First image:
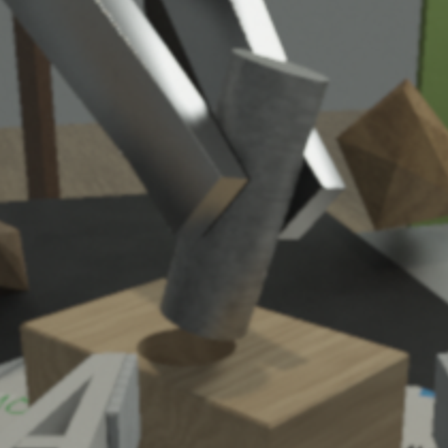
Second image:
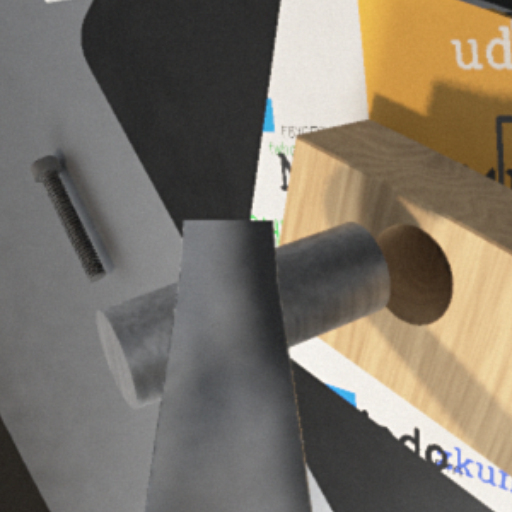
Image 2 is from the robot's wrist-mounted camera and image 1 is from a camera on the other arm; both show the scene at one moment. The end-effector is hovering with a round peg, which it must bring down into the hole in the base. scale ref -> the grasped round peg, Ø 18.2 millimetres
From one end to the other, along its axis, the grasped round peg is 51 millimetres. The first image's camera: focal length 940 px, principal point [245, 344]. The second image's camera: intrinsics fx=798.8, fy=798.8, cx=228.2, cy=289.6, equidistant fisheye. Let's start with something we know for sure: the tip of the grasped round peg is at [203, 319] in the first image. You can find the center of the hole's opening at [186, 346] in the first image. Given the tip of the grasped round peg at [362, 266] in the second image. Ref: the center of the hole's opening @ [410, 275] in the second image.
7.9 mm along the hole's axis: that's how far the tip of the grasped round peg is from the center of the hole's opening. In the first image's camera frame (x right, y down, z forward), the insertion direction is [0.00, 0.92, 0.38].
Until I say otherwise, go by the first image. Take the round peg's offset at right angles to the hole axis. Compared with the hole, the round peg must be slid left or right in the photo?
Left
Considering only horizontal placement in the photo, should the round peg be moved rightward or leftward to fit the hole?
It should be moved leftward.
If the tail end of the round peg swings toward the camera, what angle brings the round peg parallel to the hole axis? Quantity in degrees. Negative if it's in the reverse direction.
-1.5
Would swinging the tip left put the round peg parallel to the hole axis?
No
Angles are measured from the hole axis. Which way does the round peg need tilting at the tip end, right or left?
Right
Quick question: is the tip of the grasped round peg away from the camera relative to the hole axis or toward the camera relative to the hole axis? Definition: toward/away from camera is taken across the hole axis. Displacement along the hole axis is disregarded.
Toward
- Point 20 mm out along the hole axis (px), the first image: [184, 253]
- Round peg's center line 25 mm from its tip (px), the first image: [239, 201]
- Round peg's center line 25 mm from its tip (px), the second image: [248, 310]
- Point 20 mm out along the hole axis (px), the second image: [343, 305]
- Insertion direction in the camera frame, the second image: [0.76, -0.28, 0.59]
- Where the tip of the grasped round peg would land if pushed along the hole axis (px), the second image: [387, 256]
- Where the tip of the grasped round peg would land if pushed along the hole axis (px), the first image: [204, 355]
